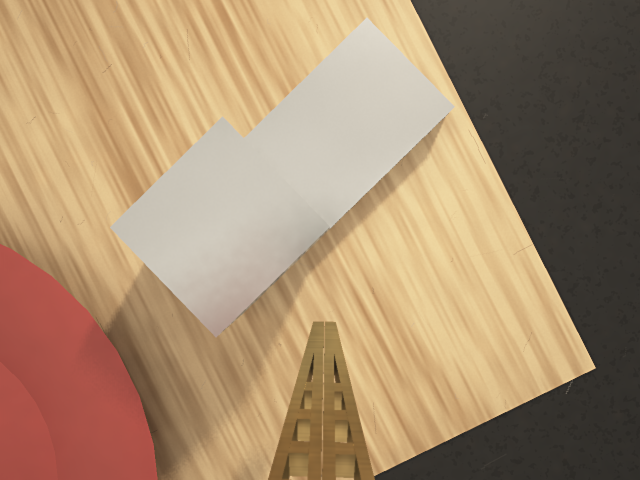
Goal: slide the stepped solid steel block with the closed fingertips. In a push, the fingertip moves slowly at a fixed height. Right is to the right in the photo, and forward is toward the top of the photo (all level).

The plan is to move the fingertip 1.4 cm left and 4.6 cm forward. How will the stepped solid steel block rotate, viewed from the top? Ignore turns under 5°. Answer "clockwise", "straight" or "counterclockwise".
counterclockwise

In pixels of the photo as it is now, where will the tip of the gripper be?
(284, 196)

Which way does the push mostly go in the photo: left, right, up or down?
up
